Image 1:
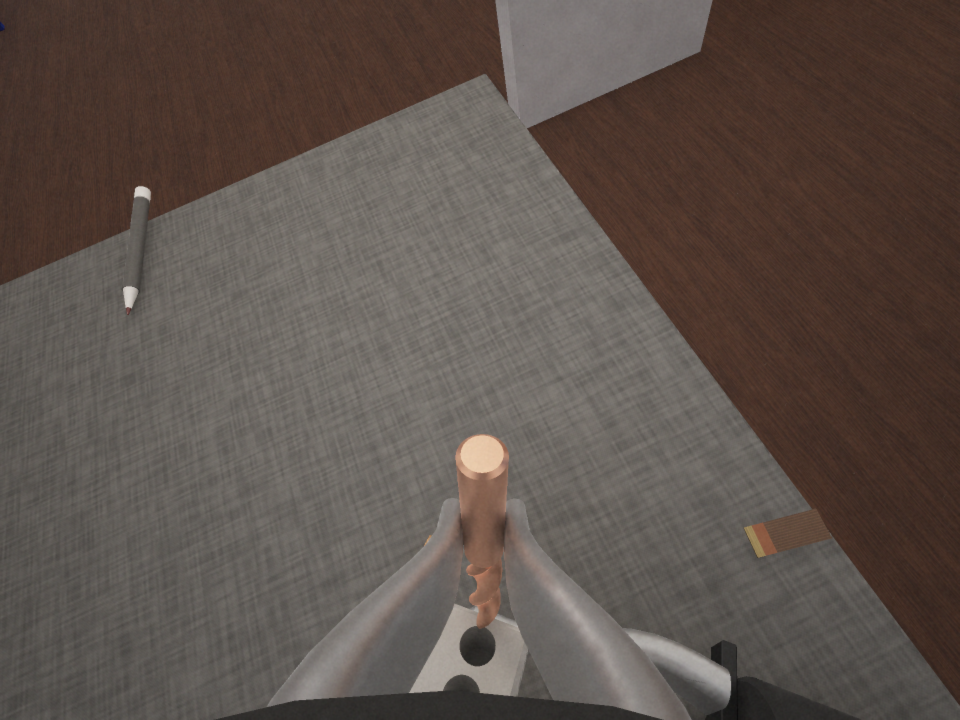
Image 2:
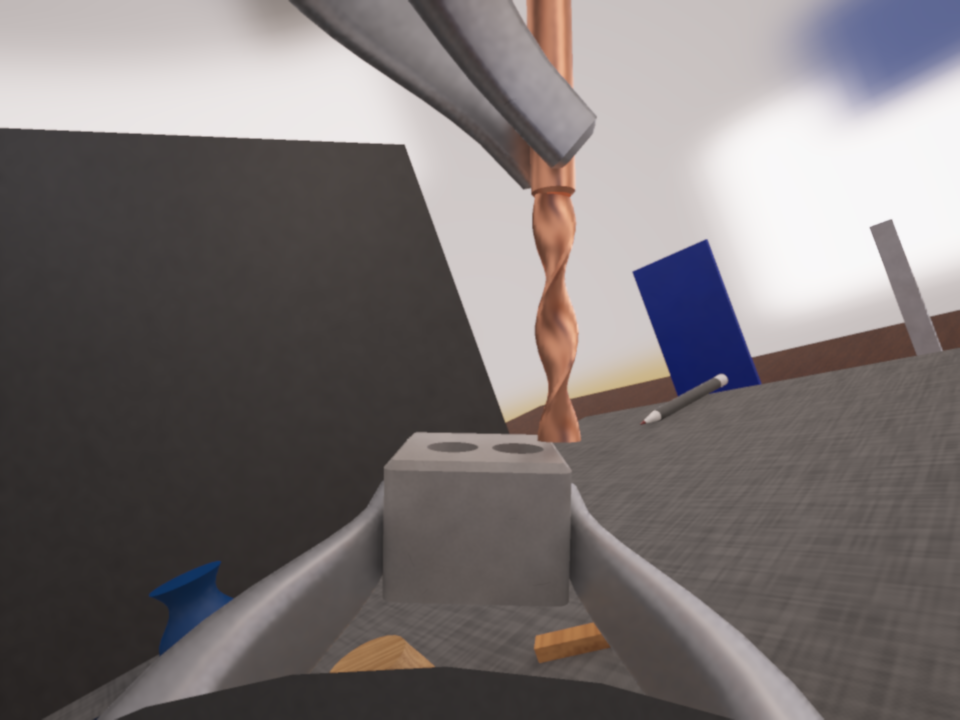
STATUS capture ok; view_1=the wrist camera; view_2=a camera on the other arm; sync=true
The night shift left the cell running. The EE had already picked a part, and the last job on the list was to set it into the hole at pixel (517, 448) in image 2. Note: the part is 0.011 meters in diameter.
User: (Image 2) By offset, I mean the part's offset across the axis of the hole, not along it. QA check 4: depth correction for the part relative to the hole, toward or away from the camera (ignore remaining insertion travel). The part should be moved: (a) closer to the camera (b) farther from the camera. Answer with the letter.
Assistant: a
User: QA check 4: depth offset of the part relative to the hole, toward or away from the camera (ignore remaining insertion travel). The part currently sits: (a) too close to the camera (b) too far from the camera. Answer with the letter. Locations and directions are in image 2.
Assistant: b
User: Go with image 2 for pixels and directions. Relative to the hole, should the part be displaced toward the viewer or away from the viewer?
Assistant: Toward the viewer
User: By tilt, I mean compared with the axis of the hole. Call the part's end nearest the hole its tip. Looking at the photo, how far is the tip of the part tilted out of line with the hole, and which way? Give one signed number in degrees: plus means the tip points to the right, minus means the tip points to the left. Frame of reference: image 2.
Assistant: 3°
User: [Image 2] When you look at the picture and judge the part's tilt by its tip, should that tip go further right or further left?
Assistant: The tip should go further left.
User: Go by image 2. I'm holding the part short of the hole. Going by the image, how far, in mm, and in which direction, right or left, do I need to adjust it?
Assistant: 10.3 mm, left
